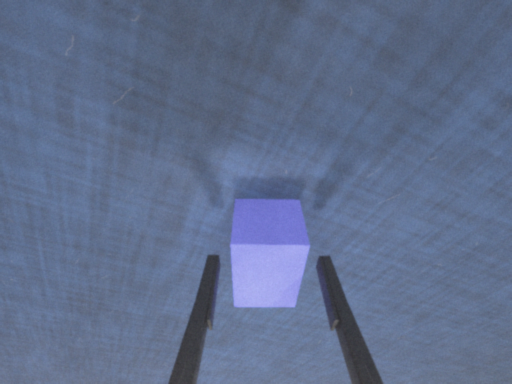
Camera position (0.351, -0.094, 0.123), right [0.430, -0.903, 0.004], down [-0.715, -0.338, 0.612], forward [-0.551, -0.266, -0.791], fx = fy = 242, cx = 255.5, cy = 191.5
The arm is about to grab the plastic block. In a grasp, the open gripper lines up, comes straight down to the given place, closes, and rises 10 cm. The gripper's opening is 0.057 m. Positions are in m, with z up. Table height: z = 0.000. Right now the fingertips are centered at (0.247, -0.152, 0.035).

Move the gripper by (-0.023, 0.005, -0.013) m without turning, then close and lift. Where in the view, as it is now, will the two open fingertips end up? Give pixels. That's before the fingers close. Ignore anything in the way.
(203, 260) and (287, 261)

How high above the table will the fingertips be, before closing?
0.022 m

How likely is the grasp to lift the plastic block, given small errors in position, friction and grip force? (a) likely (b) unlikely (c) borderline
b
